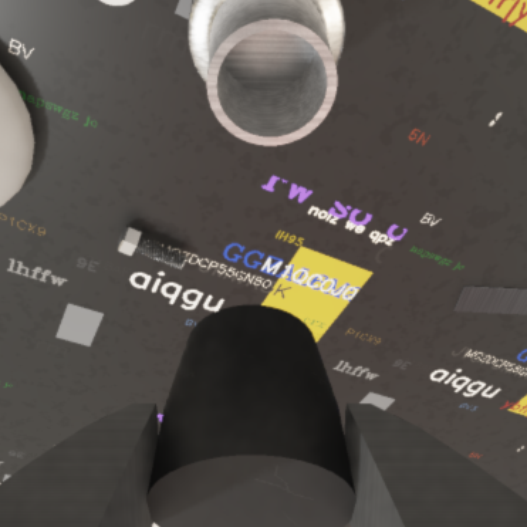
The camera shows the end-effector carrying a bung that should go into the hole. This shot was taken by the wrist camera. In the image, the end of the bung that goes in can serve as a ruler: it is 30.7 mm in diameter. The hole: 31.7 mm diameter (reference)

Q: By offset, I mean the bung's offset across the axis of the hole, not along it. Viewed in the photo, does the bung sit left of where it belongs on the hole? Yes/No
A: Yes
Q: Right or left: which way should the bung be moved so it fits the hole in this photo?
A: right
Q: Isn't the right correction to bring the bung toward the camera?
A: Yes
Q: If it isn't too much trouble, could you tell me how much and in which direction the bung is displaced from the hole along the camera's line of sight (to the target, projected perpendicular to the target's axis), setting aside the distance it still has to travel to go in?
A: 12 mm away from the camera
